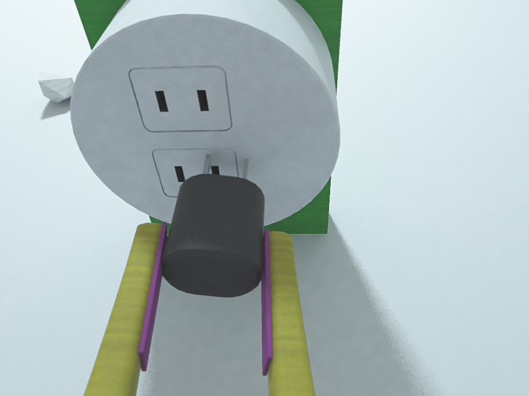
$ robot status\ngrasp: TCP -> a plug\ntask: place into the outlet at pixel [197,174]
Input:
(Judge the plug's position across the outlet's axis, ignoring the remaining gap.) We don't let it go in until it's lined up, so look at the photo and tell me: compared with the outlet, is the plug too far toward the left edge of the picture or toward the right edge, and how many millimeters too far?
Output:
Toward the right edge, 9 mm

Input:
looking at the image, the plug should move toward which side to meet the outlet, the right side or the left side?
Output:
the left side

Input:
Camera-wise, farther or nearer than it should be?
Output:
Nearer

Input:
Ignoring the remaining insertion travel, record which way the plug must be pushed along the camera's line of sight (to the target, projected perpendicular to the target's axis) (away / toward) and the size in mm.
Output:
Away, 8 mm

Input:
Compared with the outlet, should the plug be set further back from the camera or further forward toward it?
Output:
Further back

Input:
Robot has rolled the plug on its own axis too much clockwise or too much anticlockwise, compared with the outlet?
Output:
clockwise

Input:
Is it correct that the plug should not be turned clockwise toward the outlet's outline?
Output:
Yes
